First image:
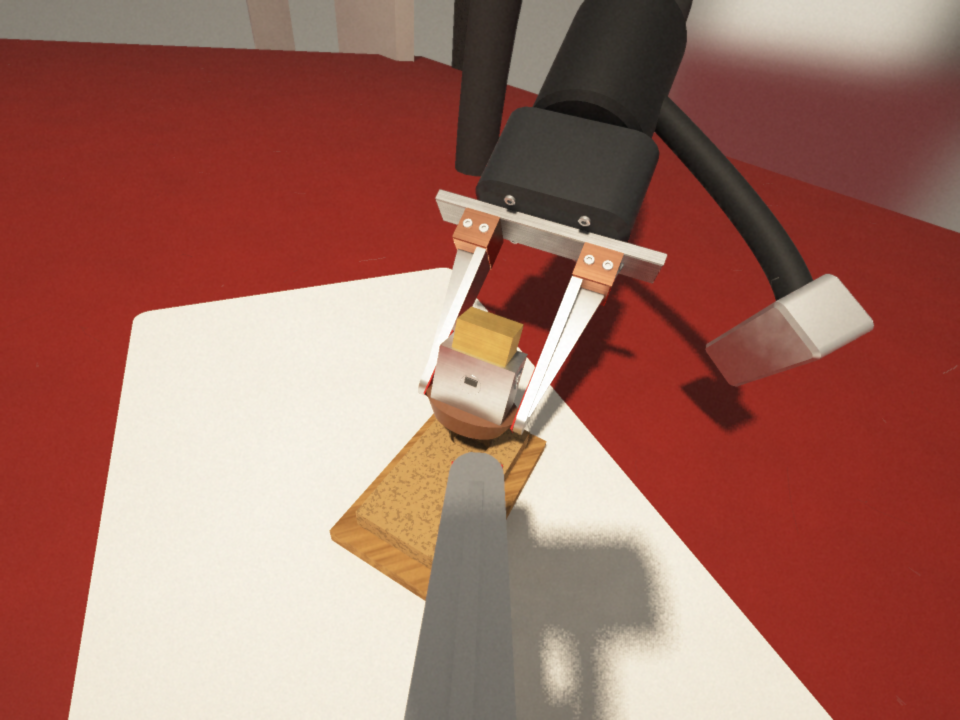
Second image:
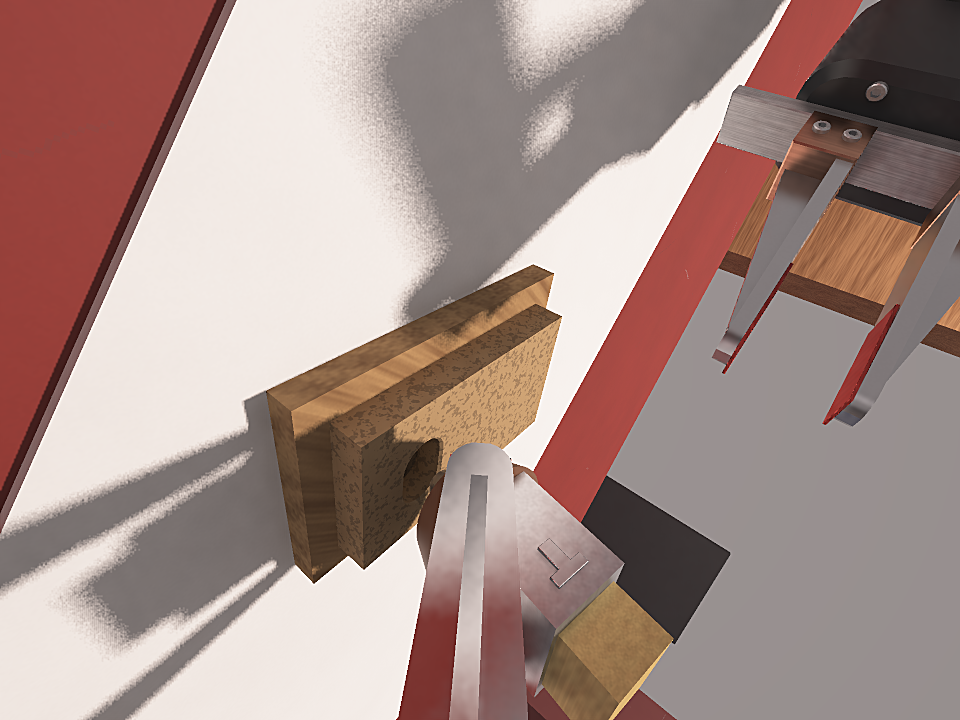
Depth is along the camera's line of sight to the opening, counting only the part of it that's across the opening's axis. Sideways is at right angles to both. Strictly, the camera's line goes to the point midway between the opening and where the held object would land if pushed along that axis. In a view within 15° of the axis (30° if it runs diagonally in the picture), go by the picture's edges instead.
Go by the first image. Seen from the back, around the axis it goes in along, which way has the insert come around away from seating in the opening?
Counterclockwise
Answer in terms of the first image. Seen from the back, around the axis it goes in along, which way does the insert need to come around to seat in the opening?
Clockwise
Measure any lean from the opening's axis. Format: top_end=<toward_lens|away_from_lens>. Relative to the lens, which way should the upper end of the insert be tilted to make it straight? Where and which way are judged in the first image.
top_end=toward_lens
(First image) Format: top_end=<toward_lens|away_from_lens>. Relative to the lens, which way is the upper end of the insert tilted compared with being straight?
top_end=away_from_lens
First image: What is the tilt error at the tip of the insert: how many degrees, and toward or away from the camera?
9.8° toward the camera
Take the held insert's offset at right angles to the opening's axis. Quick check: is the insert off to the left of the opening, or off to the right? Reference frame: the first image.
It's off to the left.
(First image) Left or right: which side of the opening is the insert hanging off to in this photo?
left
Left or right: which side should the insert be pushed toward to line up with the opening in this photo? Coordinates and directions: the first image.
right
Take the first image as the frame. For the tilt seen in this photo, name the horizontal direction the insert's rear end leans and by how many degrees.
Right, 5.3°
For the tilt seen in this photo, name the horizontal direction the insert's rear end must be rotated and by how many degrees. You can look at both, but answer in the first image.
Left, 5.3°
